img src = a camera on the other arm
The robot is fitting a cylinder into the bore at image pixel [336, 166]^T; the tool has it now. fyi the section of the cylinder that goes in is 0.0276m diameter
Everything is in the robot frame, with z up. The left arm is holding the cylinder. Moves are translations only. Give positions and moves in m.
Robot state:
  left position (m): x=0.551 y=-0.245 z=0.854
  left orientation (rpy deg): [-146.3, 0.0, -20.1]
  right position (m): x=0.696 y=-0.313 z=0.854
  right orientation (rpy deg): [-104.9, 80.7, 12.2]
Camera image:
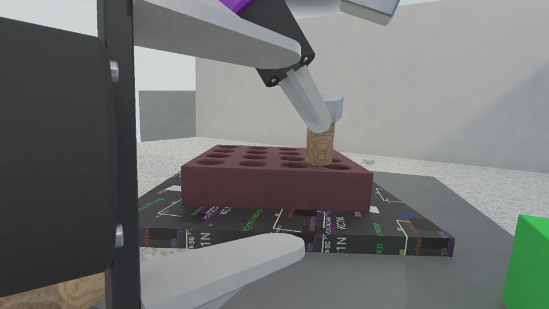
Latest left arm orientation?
[-146.3, 0.0, -20.1]
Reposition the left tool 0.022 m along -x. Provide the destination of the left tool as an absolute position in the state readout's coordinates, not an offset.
x=0.529 y=-0.245 z=0.854
